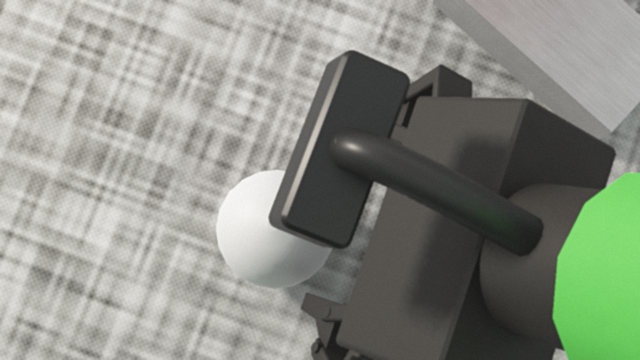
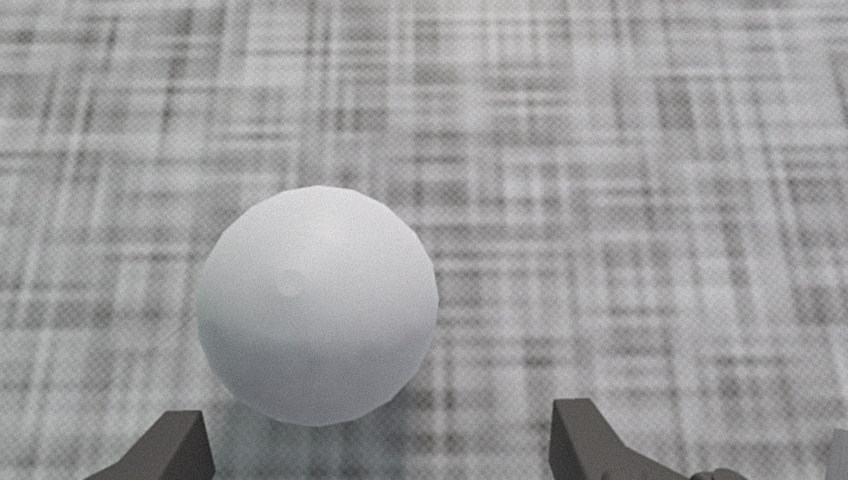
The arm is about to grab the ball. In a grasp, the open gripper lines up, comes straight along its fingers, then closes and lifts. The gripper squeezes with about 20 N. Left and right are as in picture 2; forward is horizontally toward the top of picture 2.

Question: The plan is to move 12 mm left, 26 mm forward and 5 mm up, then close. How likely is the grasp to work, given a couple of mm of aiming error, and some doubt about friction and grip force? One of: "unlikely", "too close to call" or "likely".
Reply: too close to call

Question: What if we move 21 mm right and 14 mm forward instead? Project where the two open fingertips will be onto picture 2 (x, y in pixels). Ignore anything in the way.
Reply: [315, 371] and [644, 361]

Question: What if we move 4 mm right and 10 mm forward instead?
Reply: [234, 389] and [566, 379]

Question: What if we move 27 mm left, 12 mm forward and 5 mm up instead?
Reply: [72, 380] and [419, 369]

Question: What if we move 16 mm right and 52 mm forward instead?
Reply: [301, 203] and [602, 195]

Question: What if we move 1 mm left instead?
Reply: [202, 439] and [543, 429]
